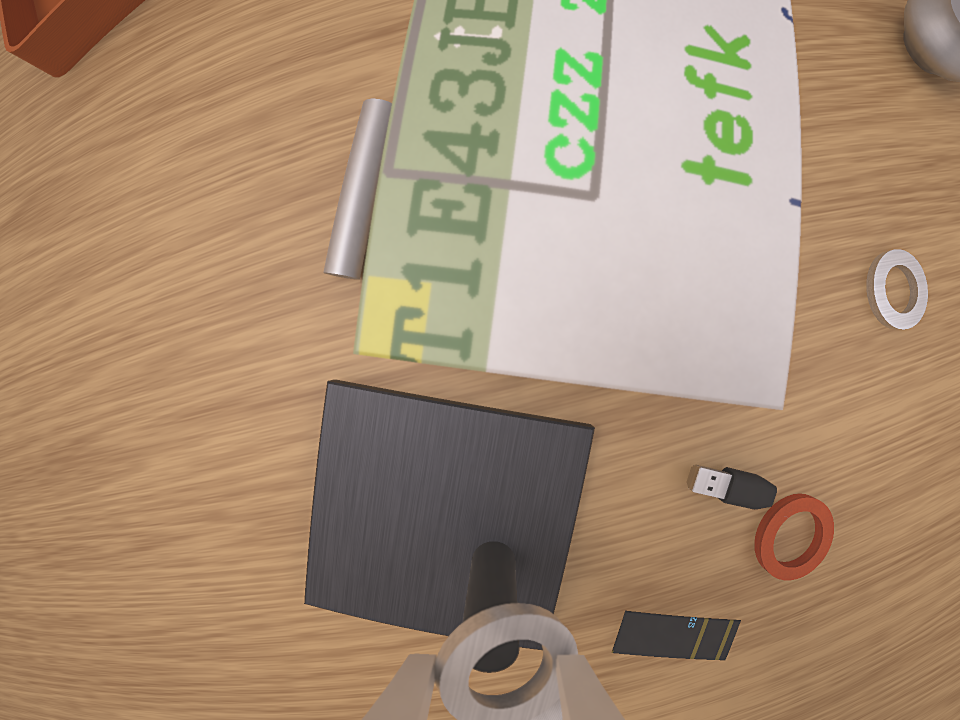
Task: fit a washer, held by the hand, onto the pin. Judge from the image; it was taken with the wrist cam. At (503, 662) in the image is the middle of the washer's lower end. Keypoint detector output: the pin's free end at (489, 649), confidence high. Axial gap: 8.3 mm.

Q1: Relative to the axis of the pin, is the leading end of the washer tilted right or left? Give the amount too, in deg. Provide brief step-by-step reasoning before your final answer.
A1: Leading end at (503, 662)
10 mm back along its center line: (520, 689)
If it were straight, that would be at (502, 689)
The difference has a component of 17.8 px right
At about 5.22 px/mm, that's 17.8 / 5.22 = 3.4 mm
Its tail end leans asin(3.4 / 10) = 20° that way, so its leading end points left
Final answer: left, 20 deg

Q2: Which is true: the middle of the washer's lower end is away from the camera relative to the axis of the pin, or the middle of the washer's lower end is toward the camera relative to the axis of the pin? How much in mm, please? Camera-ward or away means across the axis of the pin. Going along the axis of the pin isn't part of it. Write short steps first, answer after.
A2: Leading end at (503, 662), pin at (489, 649)
Gap along the axis ≈ 8.3 mm
Pushed straight on, it lands at (503, 642)
Its miss has a component of 7.2 px toward the camera
Scale that way ≈ 3.65 px/mm
Offset = 7.2 / 3.65 = 2.0 mm
Final answer: toward, 2.0 mm

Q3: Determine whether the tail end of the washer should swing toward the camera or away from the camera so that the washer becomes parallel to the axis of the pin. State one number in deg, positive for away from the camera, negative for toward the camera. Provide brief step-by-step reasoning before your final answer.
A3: Leading end at (503, 662)
10 mm back along its center line: (520, 689)
If it were straight, that would be at (502, 689)
The difference has a component of 1.2 px away from the camera
At about 3.93 px/mm, that's 1.2 / 3.93 = 0.3 mm
Its tail end leans asin(0.3 / 10) = 2° that way, so its leading end points toward the camera
Final answer: -2

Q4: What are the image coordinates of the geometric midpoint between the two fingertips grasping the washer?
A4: (496, 663)

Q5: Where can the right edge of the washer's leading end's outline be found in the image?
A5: (567, 649)

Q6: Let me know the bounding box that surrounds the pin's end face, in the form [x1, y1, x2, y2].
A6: [458, 624, 519, 672]

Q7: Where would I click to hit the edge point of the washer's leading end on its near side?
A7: (506, 603)

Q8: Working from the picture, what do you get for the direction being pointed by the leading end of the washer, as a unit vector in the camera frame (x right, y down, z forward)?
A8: [-0.30, -0.07, 0.95]
